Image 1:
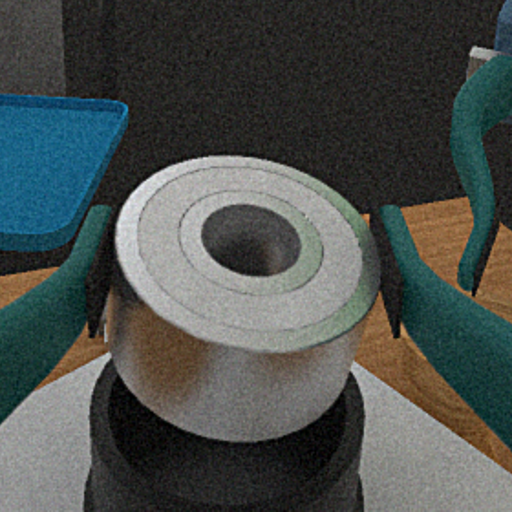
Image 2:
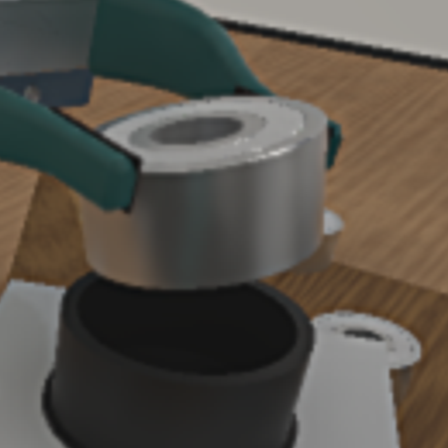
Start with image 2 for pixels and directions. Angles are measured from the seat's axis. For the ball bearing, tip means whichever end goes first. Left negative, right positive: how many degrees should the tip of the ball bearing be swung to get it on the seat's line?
-12°
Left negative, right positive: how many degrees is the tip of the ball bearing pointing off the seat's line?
12°
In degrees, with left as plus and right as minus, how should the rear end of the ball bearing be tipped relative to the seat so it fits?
-12°
